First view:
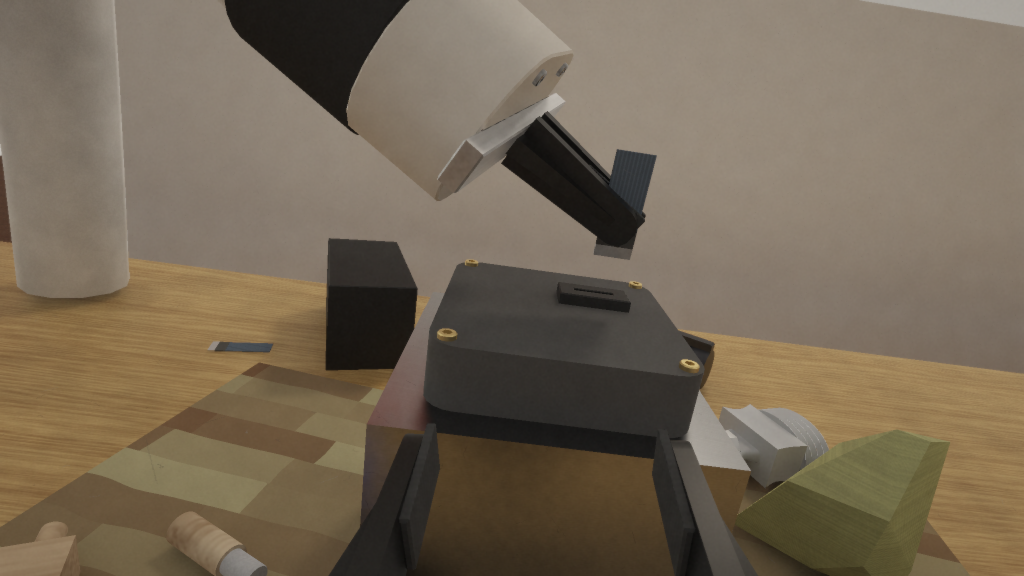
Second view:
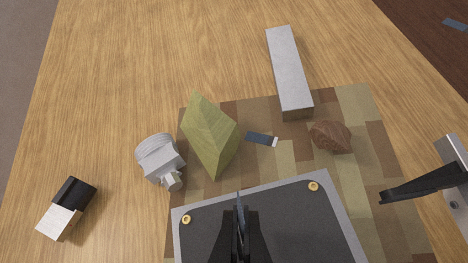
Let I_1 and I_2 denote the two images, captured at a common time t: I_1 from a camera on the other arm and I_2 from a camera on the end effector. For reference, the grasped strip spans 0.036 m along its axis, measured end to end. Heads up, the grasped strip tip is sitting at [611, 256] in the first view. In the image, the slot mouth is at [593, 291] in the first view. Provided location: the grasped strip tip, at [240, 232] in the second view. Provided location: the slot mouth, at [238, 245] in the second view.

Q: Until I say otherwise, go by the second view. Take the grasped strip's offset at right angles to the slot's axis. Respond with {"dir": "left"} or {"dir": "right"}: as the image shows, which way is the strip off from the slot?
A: {"dir": "right"}
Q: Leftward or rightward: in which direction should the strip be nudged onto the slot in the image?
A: Leftward
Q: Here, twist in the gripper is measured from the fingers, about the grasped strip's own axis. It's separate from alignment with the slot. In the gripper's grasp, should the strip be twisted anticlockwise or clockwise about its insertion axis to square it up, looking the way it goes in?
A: Clockwise
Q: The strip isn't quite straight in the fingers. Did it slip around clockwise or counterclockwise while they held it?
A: It slipped around counterclockwise, 12 degrees.
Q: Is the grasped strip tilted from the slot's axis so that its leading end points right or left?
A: Left
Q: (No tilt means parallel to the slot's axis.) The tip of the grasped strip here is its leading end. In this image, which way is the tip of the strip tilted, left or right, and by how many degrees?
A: Left, 10 degrees
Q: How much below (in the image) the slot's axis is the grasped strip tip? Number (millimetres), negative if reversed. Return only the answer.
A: -4
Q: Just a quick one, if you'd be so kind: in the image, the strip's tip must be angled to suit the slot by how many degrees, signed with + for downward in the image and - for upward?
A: -2°
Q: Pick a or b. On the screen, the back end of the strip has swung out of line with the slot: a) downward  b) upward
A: b
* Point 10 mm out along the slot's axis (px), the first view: [598, 264]
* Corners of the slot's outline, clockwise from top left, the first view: [574, 287], [612, 293], [613, 295], [574, 289]
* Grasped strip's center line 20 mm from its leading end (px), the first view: [624, 201]
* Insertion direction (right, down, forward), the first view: [-0.14, 0.95, 0.29]
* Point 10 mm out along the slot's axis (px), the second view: [235, 242]
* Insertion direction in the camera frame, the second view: [0.19, 0.51, 0.84]
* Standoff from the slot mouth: 14 mm
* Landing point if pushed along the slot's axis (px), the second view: [244, 237]
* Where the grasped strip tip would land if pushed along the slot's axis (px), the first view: [603, 296]
